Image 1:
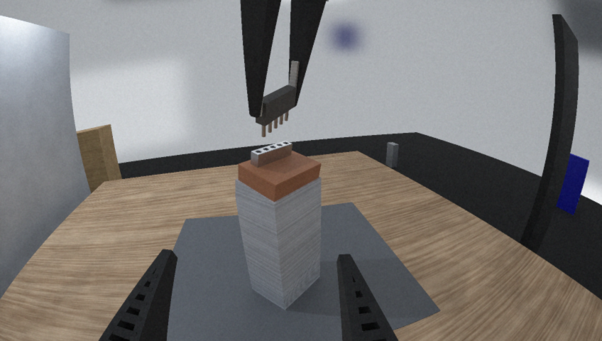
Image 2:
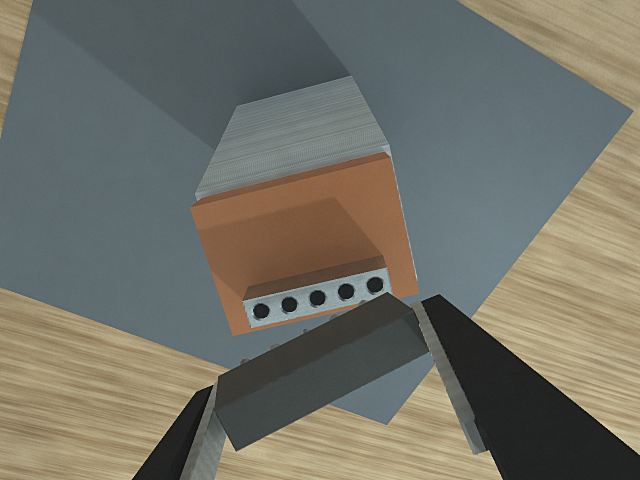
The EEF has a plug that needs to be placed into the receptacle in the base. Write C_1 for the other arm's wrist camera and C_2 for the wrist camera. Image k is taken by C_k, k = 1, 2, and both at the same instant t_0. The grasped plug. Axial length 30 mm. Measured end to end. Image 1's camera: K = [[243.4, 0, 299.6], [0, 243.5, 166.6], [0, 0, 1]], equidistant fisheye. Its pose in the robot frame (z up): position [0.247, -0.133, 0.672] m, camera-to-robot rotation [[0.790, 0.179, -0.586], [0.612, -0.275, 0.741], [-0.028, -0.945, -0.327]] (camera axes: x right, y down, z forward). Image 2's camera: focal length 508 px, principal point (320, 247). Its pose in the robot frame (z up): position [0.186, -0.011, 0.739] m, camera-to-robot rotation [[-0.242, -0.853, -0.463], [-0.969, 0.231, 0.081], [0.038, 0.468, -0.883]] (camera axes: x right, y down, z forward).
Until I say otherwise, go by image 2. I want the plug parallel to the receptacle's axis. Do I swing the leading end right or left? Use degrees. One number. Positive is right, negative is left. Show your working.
Leading end at (305, 335)
30 mm back along its center line: (325, 379)
If it were straight, that would be at (299, 408)
The difference has a component of 24.3 px right
At about 5.36 px/mm, that's 24.3 / 5.36 = 4.5 mm
Its tail end leans asin(4.5 / 30) = 9° that way, so its leading end points left
=> 9
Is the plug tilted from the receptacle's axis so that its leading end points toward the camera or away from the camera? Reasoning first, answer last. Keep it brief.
Leading end at (305, 335)
30 mm back along its center line: (325, 379)
If it were straight, that would be at (299, 408)
The difference has a component of 27.3 px toward the camera
At about 4.67 px/mm, that's 27.3 / 4.67 = 5.8 mm
Its tail end leans asin(5.8 / 30) = 11° that way, so its leading end points away from the camera
=> Away
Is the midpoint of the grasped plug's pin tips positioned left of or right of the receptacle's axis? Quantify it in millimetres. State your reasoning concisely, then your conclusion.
Leading end at (305, 335), receptacle at (317, 299)
Gap along the axis ≈ 15.4 mm
Pushed straight in, it lands at (307, 309)
Its miss has a component of 9.0 px left
Scale that way ≈ 3.68 px/mm
Offset = 9.0 / 3.68 = 2.4 mm
=> Left, 2.4 mm
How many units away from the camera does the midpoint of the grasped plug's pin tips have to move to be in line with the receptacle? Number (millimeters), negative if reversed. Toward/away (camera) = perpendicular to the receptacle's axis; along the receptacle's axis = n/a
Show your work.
Image 2: leading end at (305, 335), receptacle at (317, 299)
Image 1: leading end at (275, 127), receptacle at (273, 146)
Let g be the gap along the axis, d the offset away from image 2's camera, and s the offset to the right in image 2
s ≈ -2.4 mm
In image 2 it looks 8.9 mm out along the axis: 0.39 g + 0.92 d + 0.02 s = 8.9
In image 1 it looks 15.8 mm out along the axis: 0.93 g + 0.32 d - 0.19 s = 15.8
Solving: g = 15.4 mm, d = 3.2 mm
=> -3.2
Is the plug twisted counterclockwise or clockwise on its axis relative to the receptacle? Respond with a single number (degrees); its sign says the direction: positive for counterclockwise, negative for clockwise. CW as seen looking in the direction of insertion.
10
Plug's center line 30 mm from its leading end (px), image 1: (277, 93)
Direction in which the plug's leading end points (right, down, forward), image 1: [-0.11, 0.76, 0.64]
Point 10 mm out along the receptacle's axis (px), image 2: (316, 314)
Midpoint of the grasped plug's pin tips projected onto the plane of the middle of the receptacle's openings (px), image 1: (273, 145)
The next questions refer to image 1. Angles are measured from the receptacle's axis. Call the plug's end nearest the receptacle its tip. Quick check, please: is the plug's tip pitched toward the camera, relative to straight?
No
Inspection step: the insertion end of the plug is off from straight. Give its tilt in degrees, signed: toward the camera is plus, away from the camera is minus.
-14°
